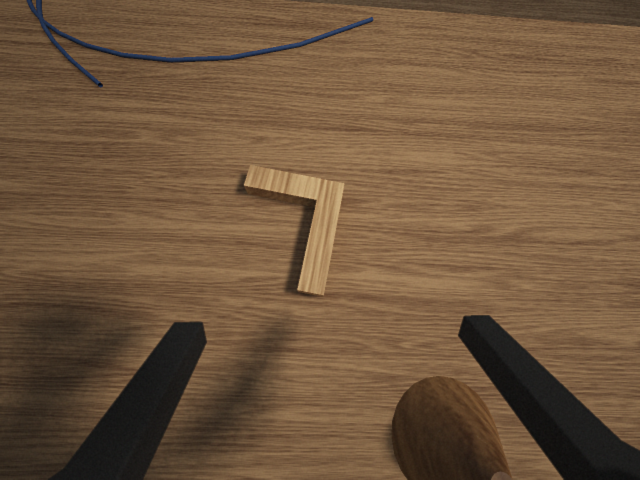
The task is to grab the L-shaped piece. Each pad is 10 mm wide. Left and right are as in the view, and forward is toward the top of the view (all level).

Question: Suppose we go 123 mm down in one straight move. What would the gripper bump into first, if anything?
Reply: The table
